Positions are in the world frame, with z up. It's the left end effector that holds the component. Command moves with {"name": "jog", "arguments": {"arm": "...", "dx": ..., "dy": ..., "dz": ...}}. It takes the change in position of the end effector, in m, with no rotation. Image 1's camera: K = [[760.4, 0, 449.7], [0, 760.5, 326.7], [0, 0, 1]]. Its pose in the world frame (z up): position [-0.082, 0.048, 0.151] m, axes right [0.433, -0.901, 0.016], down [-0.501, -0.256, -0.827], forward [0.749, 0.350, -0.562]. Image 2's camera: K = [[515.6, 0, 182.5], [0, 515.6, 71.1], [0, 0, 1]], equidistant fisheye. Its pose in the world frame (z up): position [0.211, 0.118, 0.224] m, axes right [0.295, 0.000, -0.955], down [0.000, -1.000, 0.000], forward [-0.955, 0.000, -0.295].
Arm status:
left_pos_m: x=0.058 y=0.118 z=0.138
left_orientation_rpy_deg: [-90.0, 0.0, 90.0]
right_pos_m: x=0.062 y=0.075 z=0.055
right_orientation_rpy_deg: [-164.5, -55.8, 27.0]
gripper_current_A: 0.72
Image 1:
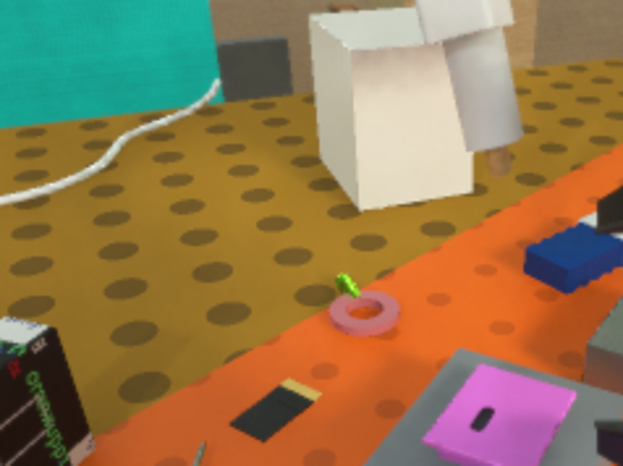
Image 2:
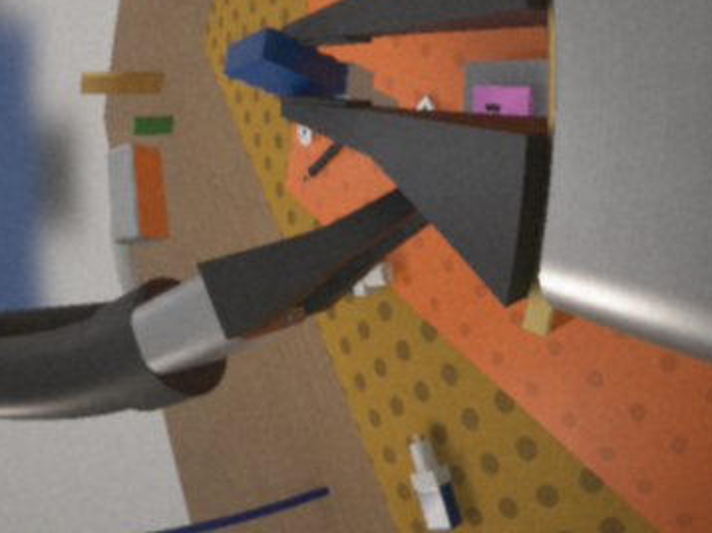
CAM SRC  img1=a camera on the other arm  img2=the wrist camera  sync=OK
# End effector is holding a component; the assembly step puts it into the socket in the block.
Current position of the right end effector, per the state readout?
x=0.062 y=0.075 z=0.055
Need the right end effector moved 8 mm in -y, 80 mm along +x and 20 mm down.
{"name": "jog", "arguments": {"arm": "right", "dx": 0.080, "dy": -0.008, "dz": -0.020}}
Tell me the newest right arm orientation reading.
[-164.5, -55.8, 27.0]
